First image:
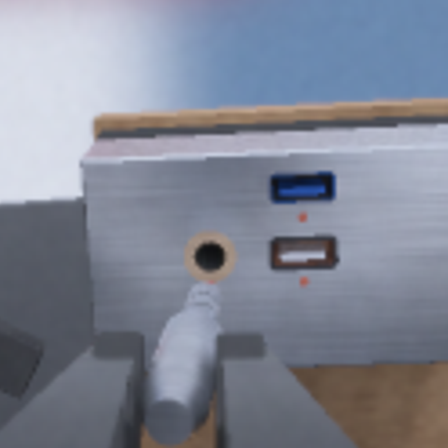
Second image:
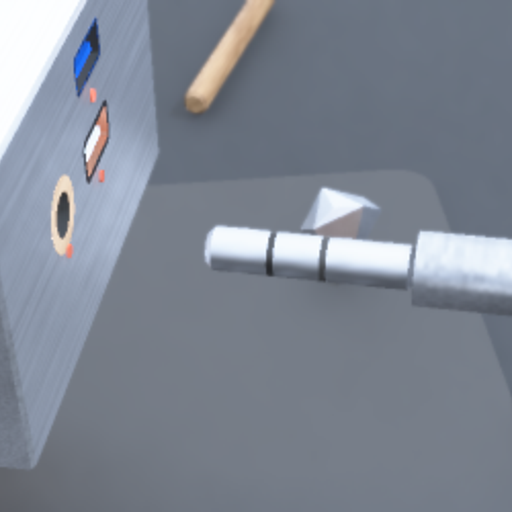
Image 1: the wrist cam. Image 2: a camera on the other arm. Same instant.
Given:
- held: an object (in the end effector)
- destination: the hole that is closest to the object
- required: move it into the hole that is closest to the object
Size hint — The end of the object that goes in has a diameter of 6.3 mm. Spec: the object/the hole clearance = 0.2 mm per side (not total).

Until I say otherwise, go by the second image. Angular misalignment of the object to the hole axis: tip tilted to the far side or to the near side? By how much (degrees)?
Far side, 3°
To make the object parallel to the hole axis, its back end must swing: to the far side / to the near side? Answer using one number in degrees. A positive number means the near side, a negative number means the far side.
-3
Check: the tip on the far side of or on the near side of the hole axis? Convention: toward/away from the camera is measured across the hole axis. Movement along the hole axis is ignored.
Far side
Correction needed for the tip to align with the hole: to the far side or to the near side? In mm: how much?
Near side, 1.3 mm
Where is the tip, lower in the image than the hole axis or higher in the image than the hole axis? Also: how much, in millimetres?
Lower, 2.7 mm
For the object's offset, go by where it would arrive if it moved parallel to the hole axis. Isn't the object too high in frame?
No
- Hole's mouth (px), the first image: (209, 256)
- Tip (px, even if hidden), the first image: (205, 296)
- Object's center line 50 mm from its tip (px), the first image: (182, 376)
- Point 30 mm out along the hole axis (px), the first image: (206, 293)
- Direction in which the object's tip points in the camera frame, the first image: [0.10, -0.26, 0.96]
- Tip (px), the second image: (208, 247)
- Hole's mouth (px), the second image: (62, 215)
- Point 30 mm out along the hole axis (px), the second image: (268, 233)
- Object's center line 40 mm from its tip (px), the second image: (487, 275)
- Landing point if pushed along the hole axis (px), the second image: (64, 234)
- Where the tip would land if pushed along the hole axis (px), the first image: (208, 270)
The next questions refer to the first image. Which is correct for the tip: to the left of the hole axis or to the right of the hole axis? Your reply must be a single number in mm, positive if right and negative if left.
-0.4
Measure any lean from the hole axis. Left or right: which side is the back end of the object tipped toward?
Left
